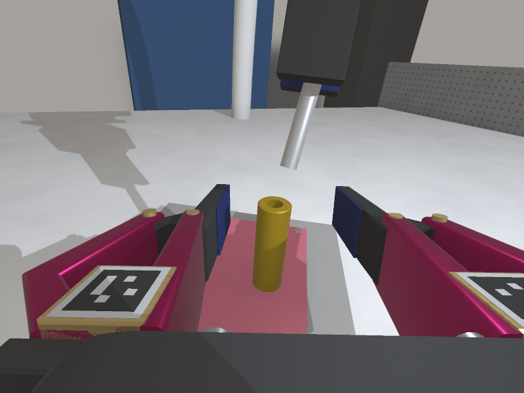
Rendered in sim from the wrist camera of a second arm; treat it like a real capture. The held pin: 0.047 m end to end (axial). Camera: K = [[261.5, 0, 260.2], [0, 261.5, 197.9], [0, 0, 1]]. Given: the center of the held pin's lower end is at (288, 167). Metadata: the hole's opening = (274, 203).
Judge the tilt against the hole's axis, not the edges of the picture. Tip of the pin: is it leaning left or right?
Left.

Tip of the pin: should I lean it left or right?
Right.

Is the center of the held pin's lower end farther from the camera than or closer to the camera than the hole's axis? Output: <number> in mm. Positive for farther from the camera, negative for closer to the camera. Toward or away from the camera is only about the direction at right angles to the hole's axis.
-1

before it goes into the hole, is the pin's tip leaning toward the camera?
yes
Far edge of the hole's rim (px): (275, 199)
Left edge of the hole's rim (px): (266, 202)
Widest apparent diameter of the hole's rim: 17 px
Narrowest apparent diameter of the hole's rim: 8 px
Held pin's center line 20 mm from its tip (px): (303, 116)
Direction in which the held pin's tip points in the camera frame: [-0.26, 0.95, 0.16]
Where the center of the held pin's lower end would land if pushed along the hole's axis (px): (283, 205)
